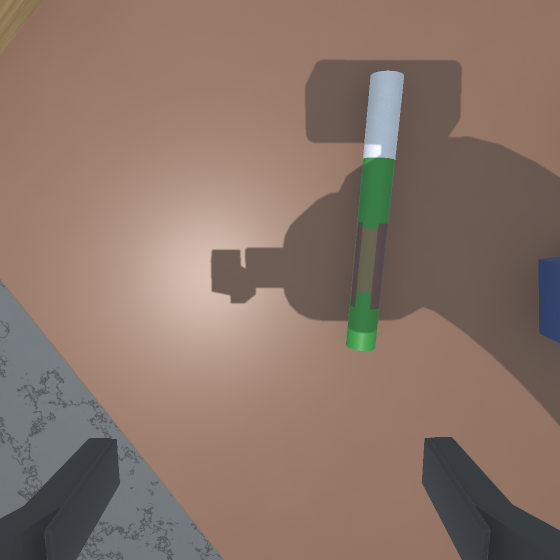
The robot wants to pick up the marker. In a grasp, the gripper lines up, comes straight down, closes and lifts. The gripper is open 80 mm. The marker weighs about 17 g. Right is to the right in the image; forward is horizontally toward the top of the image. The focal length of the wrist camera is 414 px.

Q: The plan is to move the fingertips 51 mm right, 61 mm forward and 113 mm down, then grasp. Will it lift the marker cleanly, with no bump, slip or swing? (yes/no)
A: no
